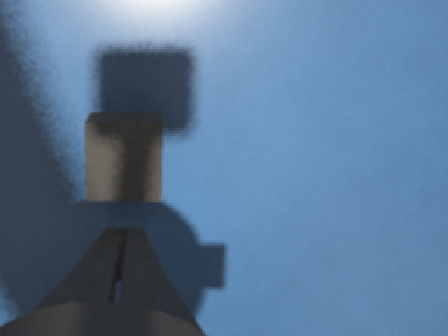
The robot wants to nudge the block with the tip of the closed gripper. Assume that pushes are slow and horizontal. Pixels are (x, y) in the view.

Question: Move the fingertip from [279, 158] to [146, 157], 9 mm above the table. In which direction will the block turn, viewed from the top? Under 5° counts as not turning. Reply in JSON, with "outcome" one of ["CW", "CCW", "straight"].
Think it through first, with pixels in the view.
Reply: In the view, it goes mostly left.
The center of mass is at [125, 155].
The push's line passes through the center of mass.
Pushing left, through the center of mass, slides it with almost no turn.
Answer: {"outcome": "straight"}
